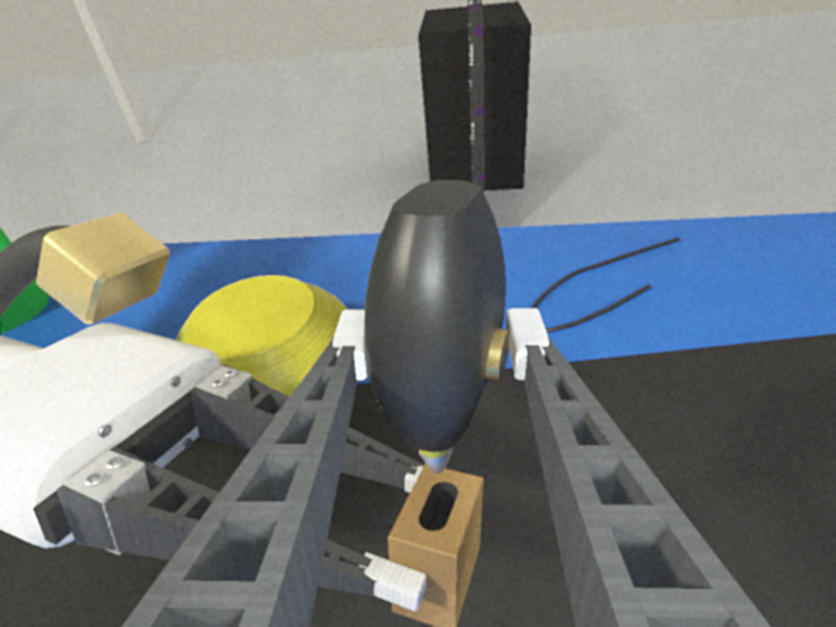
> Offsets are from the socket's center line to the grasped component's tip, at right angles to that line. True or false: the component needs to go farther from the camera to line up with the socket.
True
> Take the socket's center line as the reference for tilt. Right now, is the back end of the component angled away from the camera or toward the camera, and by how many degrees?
Toward the camera, 4 degrees
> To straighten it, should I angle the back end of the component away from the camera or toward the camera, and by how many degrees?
Away from the camera, 4 degrees
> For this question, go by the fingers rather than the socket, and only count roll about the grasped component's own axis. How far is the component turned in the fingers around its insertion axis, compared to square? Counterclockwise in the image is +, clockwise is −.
-19°
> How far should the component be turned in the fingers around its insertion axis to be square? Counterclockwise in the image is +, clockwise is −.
19°
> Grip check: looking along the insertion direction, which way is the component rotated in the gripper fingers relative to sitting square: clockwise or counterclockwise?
Clockwise
